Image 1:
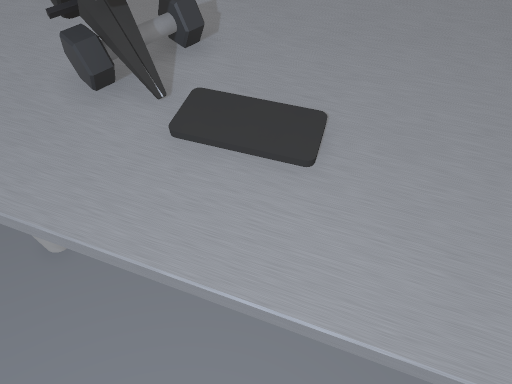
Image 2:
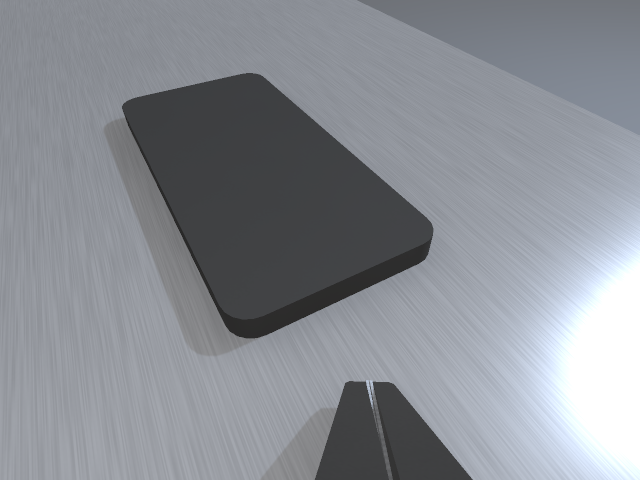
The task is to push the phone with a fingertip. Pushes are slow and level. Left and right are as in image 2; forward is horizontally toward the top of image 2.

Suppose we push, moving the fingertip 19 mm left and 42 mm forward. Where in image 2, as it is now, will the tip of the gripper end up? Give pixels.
(297, 264)

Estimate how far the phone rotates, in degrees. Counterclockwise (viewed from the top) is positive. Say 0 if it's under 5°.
0
